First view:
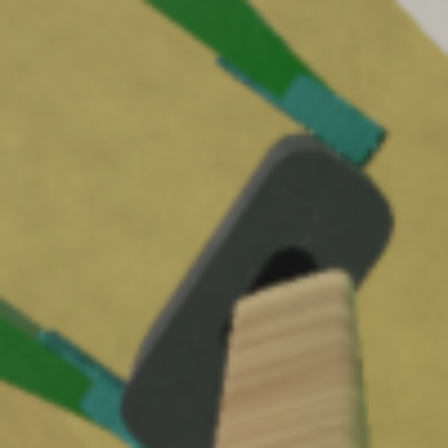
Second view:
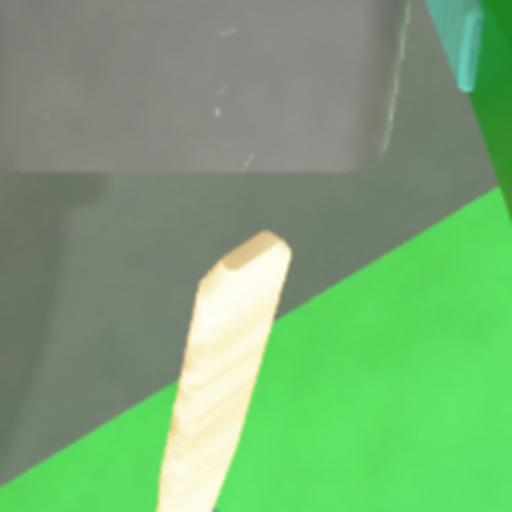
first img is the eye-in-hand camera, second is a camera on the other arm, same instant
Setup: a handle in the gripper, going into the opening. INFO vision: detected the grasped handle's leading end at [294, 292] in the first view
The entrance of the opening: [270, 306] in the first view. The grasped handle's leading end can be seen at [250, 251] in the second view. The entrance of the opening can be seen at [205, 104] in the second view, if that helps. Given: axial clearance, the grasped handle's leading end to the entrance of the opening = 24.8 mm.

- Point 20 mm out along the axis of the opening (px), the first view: [271, 332]
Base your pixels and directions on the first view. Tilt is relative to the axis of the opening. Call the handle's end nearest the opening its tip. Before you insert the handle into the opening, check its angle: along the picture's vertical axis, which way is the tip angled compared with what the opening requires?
Up
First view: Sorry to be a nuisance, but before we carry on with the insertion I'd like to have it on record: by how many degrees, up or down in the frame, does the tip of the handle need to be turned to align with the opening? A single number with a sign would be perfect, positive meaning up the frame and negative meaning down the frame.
-6°
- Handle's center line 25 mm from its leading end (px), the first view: [293, 357]
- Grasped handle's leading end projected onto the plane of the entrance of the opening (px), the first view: [290, 264]
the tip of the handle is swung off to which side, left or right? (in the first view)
right
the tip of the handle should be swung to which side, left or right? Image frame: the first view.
left
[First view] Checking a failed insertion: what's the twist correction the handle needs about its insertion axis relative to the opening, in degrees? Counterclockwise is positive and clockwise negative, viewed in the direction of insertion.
38°
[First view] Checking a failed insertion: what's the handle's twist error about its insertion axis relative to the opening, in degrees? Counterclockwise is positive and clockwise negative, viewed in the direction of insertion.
-38°
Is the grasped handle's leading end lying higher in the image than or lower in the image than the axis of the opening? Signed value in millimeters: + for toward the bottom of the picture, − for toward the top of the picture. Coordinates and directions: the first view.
-5.2
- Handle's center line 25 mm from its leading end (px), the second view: [223, 358]
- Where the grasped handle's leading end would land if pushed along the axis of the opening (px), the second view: [258, 110]
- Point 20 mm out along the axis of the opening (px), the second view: [203, 220]
